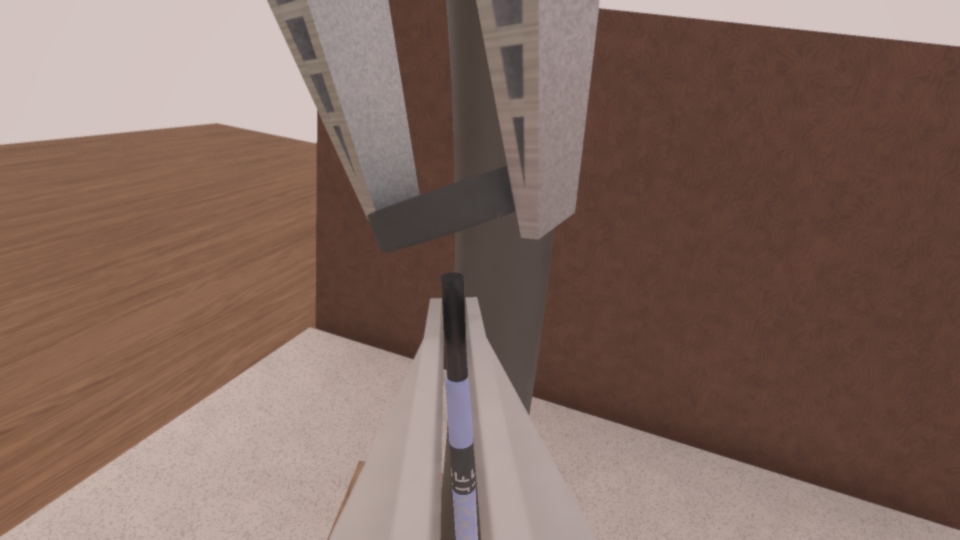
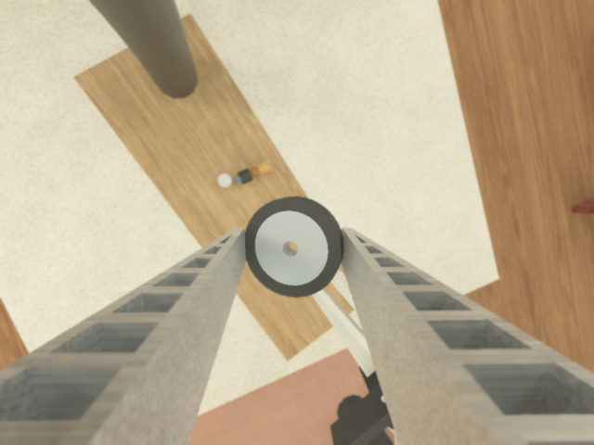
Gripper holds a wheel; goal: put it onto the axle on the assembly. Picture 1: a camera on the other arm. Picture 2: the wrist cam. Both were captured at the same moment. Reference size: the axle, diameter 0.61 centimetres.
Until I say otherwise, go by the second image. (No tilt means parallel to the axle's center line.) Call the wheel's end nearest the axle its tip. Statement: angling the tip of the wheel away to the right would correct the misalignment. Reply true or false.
false
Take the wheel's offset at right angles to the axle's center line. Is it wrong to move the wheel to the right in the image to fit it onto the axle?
Yes
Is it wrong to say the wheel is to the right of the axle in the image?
No
